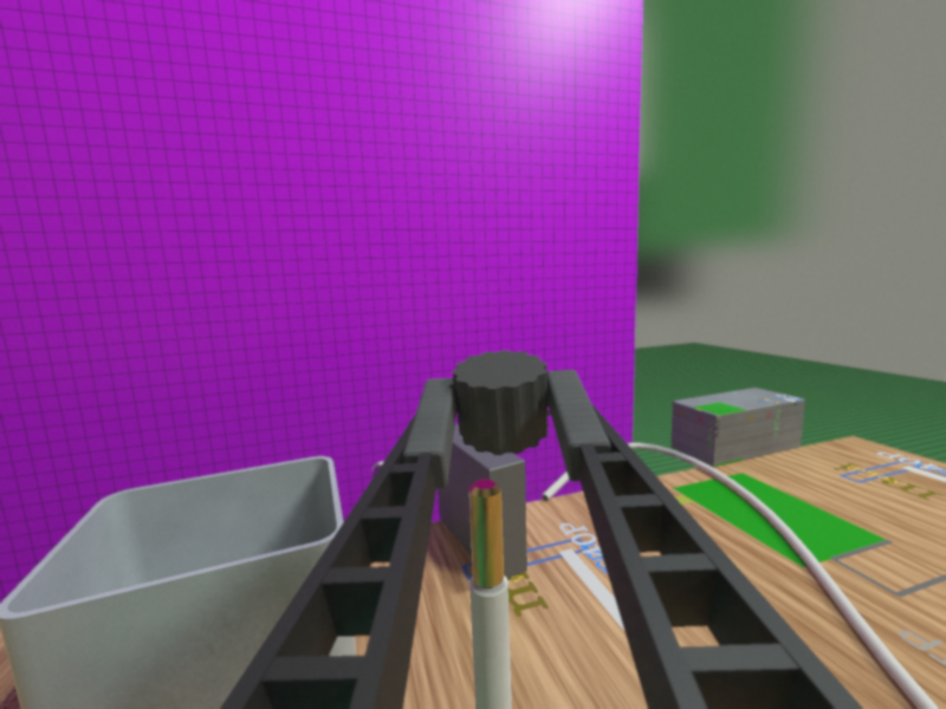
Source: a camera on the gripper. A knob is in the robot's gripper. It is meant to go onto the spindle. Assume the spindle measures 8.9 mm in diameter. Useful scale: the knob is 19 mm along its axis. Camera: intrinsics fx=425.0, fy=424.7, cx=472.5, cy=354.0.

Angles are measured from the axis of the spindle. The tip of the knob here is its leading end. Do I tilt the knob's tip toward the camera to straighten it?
Yes.

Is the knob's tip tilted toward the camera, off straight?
No.

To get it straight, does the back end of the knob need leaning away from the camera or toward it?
Away from the camera

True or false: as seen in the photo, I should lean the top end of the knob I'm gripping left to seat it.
False

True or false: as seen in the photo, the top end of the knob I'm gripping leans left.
True

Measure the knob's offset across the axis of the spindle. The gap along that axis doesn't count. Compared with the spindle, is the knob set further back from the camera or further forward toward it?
Further back

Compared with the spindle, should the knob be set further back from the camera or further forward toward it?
Further forward

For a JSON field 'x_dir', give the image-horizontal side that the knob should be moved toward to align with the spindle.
left

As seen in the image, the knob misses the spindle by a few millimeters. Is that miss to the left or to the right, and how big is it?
To the right, 5.7 mm

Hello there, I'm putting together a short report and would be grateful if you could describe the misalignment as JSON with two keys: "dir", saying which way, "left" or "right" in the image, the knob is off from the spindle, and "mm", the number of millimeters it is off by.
{"dir": "right", "mm": 5.7}
